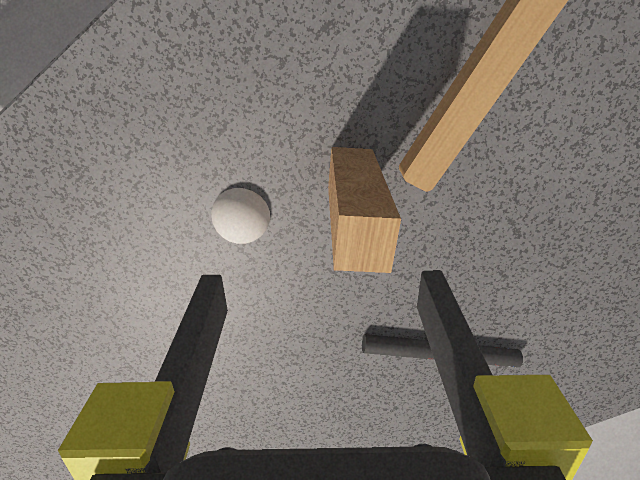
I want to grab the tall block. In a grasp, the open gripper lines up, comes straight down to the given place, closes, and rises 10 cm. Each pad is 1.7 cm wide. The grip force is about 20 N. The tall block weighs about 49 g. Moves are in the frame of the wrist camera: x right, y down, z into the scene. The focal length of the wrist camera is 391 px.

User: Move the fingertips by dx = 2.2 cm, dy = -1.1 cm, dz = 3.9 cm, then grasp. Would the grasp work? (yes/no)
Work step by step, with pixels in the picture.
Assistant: Open fingertips: (293, 257) and (444, 254)
Their height above the table: 10.5 cm
Way in: clear.
Between the pads: nothing. They close 0.3 cm short of it.
Answer: no
